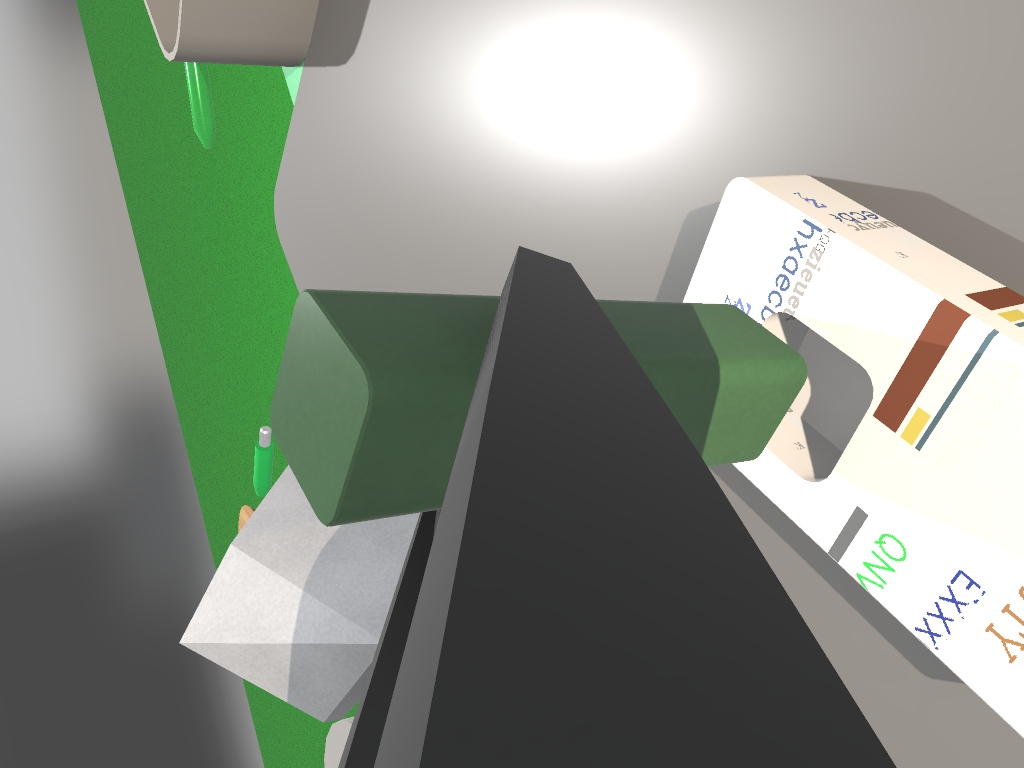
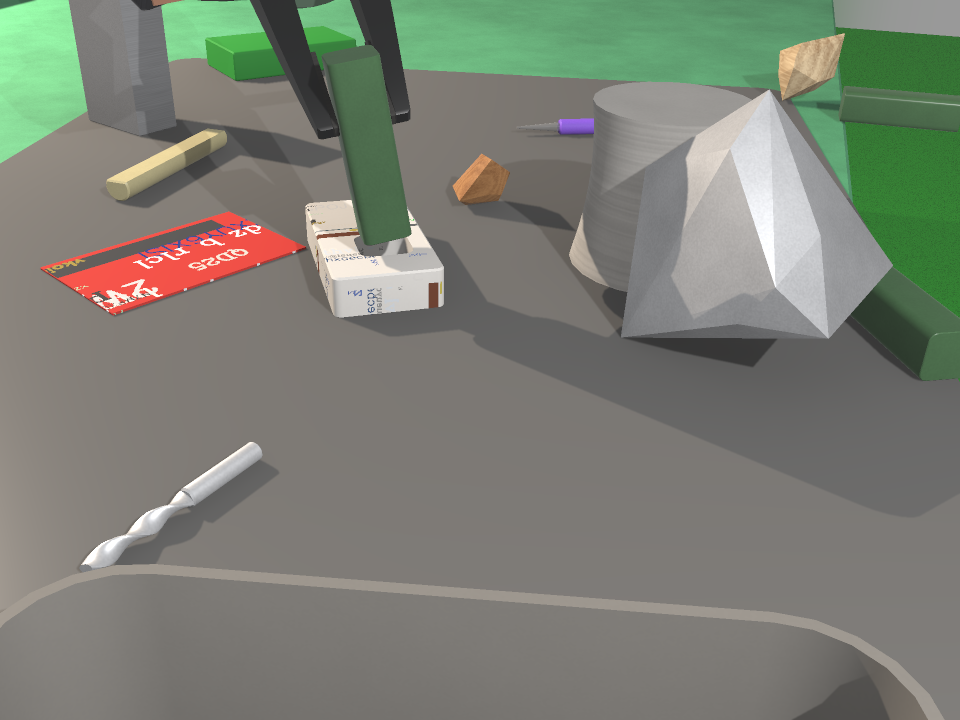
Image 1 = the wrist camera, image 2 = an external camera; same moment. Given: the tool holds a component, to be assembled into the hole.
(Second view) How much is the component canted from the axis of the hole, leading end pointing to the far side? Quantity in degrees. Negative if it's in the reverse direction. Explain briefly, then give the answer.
If it were straight, the component would be seen about 68° from end-on
It's seen about 67° from end-on
Its tail end leans 68 - 67 = 1° to the near side, so its leading end points to the far side
So: 1
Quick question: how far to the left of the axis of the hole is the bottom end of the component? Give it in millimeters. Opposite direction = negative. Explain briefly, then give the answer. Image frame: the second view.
Leading end at [384, 232], hole at [383, 244]
Gap along the axis ≈ 7.0 mm
Pushed straight in, it lands at [385, 250]
Its miss has a component of 1.7 px right
Scale that way ≈ 2.69 px/mm
Offset = 1.7 / 2.69 = 0.6 mm
So: -0.6
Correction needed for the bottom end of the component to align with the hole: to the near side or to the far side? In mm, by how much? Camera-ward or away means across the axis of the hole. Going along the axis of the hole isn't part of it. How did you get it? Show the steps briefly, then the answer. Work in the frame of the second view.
The second view: leading end at [384, 232], hole at [383, 244]
The first view: leading end at [738, 381], hole at [795, 397]
Let g be the gap along the axis, d the offset away from the second view's camera, and s the offset to the right in the second view
s ≈ 0.6 mm
In the second view it looks 4.4 mm out along the axis: 0.92 g + 0.39 d = 4.4
In the first view it looks -4.2 mm across the axis (down is positive): 0.86 d + 0.51 s = -4.2
Solving: g = 7.0 mm, d = -5.2 mm
So: Far side, 5.2 mm
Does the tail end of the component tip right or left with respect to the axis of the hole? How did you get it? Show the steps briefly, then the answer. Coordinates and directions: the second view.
Leading end at [384, 232]
50 mm back along its center line: [358, 98]
If it were straight, that would be at [381, 96]
The difference has a component of 22.8 px left
At about 2.94 px/mm, that's 22.8 / 2.94 = 7.8 mm
Its tail end leans asin(7.8 / 50) = 9° that way, so its leading end points right
So: Left
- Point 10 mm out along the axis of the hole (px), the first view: [748, 409]
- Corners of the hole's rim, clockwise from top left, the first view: [772, 301], [884, 381], [818, 494], [723, 409]
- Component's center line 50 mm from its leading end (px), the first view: [447, 398]
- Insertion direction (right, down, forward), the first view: [0.83, -0.16, 0.53]
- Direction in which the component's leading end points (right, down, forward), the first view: [0.79, -0.04, 0.61]
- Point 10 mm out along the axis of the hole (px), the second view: [382, 219]
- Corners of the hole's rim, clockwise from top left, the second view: [352, 236], [404, 232], [415, 252], [361, 257]
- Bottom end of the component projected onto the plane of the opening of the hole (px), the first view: [770, 374]
